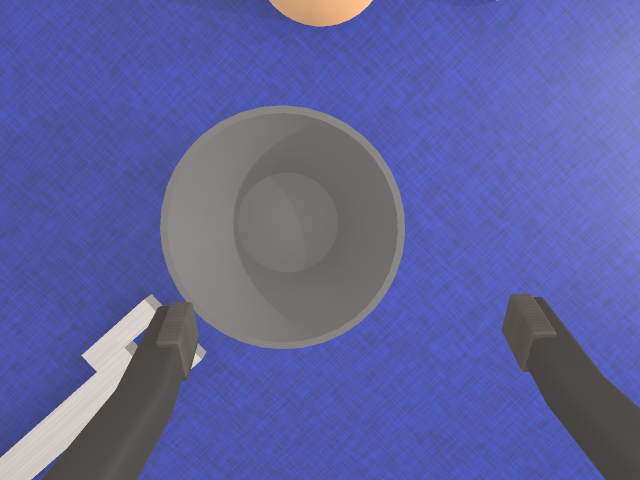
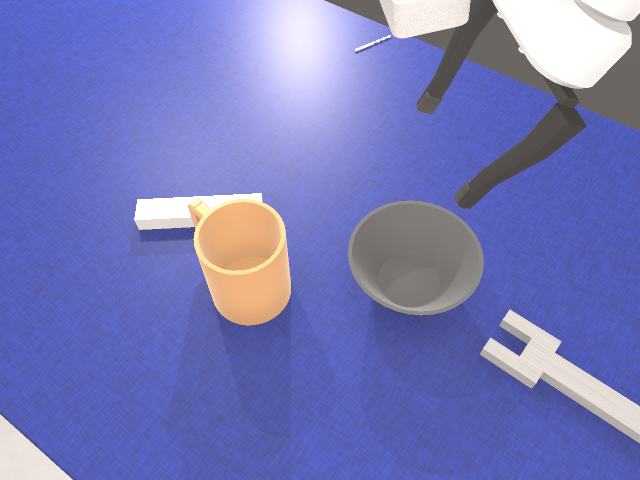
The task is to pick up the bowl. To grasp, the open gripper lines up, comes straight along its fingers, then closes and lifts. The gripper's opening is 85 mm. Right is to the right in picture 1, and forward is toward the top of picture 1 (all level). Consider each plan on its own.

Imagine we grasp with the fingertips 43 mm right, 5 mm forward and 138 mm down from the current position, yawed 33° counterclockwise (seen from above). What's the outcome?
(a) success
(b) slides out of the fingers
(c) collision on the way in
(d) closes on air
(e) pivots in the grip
c

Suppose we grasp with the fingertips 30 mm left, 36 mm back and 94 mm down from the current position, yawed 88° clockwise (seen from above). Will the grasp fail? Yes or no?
Yes

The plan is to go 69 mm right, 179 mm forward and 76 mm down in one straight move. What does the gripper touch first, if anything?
The mug

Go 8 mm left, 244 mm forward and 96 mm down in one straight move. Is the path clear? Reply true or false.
false

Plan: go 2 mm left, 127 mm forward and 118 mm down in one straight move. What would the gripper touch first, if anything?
Nothing

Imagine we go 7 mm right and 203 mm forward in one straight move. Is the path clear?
Yes.
